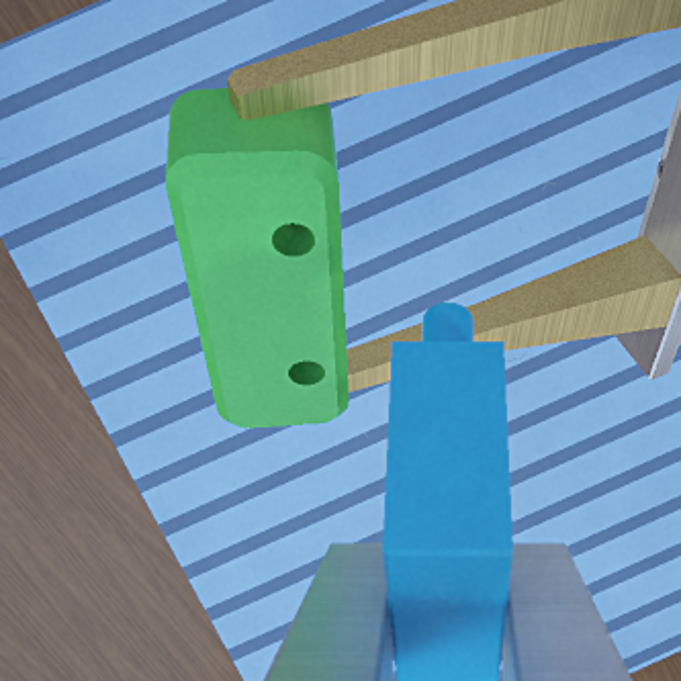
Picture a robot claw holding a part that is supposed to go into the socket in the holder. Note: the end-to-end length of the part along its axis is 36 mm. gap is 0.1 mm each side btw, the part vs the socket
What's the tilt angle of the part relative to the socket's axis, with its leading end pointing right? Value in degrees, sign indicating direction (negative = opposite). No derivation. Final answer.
7.0

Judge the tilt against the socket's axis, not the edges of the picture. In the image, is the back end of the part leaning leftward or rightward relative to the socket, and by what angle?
Leftward, 7.0°

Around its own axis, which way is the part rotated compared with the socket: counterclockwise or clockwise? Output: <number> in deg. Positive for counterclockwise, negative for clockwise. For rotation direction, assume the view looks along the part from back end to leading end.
3.1

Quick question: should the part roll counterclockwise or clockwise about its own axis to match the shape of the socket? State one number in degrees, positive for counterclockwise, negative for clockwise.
-3.1

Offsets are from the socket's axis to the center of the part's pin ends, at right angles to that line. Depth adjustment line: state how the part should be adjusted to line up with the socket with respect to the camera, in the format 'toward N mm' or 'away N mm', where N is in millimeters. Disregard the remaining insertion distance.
away 11.0 mm

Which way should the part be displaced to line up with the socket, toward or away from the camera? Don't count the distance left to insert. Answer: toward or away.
away

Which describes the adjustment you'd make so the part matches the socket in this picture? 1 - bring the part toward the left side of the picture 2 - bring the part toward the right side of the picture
1
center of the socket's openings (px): [300, 312]
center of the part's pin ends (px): [447, 395]
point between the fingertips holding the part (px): [447, 565]
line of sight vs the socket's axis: 45.5 deg
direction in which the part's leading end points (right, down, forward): [0.00, -0.83, 0.57]
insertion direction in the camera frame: [-0.12, -0.83, 0.55]
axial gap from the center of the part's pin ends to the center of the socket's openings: 27.8 mm
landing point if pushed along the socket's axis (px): [424, 245]
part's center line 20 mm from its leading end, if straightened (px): [468, 528]
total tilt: 7.1 deg
